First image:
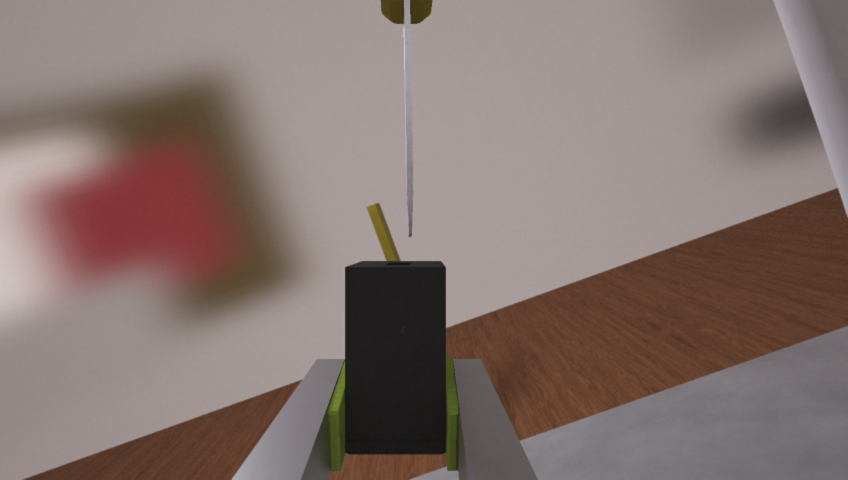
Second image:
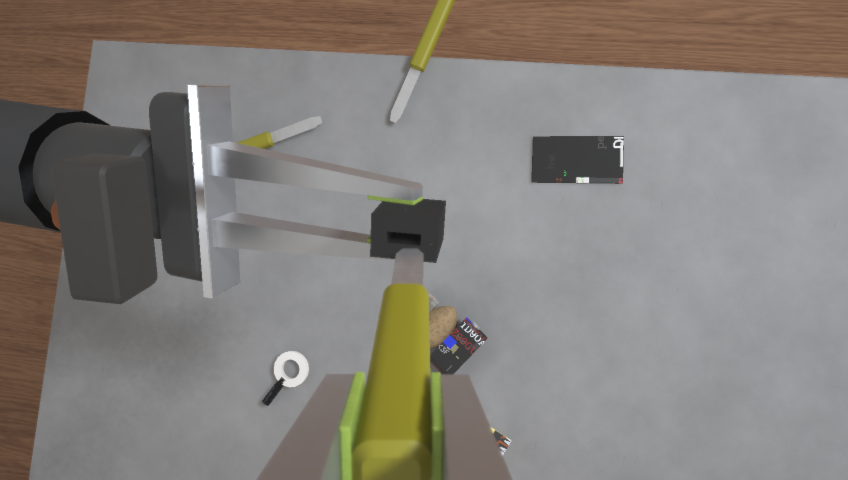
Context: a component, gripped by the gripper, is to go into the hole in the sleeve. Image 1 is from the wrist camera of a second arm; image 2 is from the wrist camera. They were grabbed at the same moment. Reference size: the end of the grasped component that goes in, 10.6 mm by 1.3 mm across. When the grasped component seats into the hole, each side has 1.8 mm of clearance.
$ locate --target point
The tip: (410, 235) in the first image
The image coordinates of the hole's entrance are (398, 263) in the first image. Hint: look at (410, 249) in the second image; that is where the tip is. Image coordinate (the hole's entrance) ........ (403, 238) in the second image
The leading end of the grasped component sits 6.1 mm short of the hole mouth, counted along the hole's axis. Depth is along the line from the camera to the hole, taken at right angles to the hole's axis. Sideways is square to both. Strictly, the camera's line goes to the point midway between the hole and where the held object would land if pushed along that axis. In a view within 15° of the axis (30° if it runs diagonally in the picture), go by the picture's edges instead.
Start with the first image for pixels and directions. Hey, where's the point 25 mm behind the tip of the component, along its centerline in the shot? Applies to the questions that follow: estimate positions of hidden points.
(408, 124)
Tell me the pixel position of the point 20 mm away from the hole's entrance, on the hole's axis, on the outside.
(398, 169)
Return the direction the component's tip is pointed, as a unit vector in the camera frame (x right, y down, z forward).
[0.02, 0.99, -0.12]
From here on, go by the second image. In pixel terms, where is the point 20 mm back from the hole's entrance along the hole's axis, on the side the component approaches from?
(395, 253)
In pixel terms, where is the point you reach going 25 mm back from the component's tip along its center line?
(408, 269)
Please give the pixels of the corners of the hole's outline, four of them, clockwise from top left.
(387, 231), (421, 234), (420, 245), (386, 242)
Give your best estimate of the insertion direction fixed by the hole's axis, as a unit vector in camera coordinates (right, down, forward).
[0.12, -0.29, 0.95]
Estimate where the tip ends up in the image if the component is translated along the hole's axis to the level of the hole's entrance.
(412, 244)
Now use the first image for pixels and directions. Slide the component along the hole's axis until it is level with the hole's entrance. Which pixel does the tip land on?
(410, 262)
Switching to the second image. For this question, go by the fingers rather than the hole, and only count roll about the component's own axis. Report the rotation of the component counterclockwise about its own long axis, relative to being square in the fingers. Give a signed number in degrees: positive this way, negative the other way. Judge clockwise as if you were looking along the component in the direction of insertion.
0.0
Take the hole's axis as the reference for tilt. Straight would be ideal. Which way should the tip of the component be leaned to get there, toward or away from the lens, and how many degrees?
Toward the lens, 3.8°
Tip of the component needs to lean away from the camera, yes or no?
No
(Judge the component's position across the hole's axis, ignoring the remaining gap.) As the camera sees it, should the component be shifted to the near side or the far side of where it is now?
the near side
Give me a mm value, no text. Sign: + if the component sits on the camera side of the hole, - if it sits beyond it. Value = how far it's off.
-1
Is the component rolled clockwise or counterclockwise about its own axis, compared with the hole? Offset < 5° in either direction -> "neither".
neither
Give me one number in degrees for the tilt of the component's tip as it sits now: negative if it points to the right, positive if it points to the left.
+6.0°
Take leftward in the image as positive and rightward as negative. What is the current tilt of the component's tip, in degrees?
6.0°
